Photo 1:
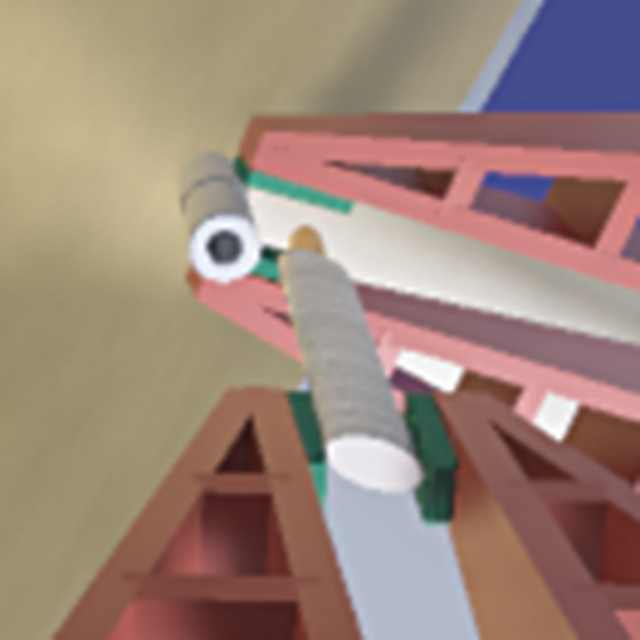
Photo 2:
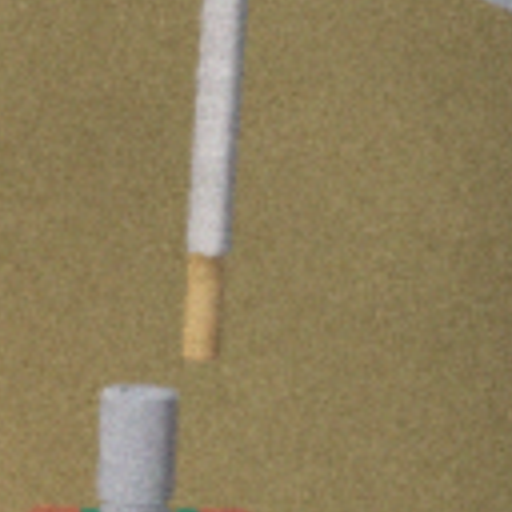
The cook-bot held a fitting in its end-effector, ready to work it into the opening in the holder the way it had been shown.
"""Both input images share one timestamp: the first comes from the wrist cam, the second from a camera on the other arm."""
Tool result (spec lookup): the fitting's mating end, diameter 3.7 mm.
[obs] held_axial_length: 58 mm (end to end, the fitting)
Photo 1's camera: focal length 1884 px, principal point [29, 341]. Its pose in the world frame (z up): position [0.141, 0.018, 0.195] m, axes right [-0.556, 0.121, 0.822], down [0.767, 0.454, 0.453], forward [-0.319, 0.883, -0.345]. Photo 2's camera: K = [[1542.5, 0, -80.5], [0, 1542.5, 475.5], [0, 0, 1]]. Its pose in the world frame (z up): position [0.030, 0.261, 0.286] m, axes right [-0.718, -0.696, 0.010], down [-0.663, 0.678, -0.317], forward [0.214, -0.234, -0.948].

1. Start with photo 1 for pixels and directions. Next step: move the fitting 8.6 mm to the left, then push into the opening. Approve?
Not yet. Swing the fitting's rear end 3° further from the camera, pivoting on its tip. Then make that move, and push it straight in.
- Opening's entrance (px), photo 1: [224, 247]
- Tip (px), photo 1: [304, 240]
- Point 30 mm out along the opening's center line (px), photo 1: [250, 356]
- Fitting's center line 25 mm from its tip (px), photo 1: [329, 320]
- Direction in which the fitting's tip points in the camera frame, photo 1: [0.04, -0.36, 0.93]
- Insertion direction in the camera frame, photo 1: [0.01, -0.40, 0.92]
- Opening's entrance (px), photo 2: [140, 390]
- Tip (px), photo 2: [201, 358]
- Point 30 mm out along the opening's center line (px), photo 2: [151, 96]
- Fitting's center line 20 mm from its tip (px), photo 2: [215, 154]
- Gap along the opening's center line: 4.2 mm
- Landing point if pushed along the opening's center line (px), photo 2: [199, 400]
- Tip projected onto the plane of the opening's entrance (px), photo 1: [300, 227]
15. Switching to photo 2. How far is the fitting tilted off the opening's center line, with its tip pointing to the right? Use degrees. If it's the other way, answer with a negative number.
-1
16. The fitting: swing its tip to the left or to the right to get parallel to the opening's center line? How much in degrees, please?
1° right
